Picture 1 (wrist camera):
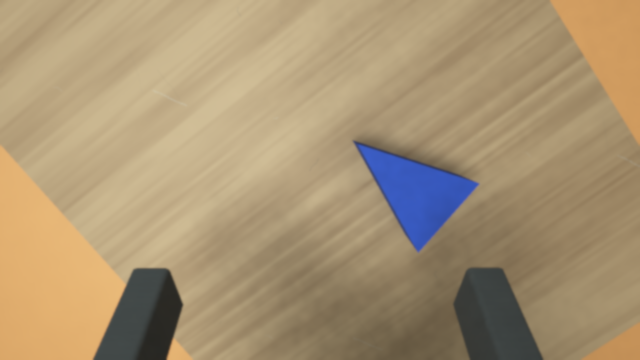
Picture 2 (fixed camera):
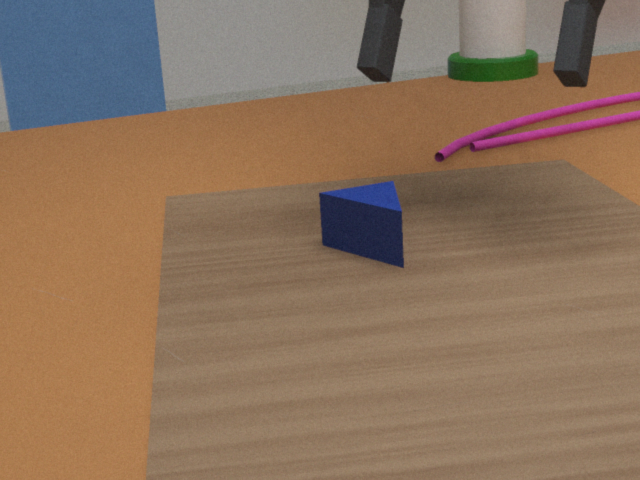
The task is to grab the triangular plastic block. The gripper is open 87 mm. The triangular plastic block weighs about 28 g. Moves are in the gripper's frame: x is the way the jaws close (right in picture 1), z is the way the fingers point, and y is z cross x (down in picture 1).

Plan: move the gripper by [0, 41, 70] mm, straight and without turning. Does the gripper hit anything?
Yes

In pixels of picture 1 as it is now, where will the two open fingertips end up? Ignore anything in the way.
[233, 218] and [402, 217]

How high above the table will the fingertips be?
3 mm

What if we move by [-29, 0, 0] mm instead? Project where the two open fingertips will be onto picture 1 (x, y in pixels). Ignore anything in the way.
[84, 287] and [366, 287]

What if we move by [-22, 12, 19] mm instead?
[138, 264] and [375, 264]
